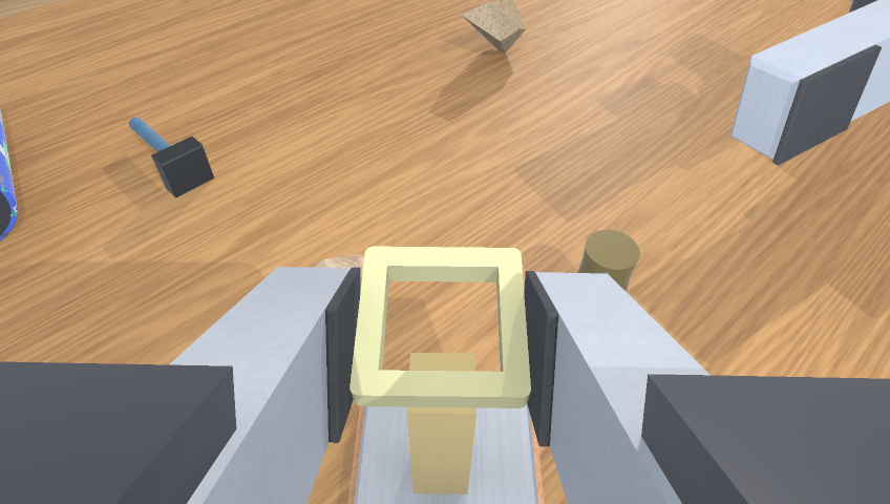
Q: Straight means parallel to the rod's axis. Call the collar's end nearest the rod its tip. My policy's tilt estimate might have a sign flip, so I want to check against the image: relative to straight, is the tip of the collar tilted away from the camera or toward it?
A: The tip is tilted away from the camera.
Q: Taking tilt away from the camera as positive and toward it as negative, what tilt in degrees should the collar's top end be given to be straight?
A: +7°
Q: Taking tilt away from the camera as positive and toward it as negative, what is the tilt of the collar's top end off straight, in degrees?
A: -7°
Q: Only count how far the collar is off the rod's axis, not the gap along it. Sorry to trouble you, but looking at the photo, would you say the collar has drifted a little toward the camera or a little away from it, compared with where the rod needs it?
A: away
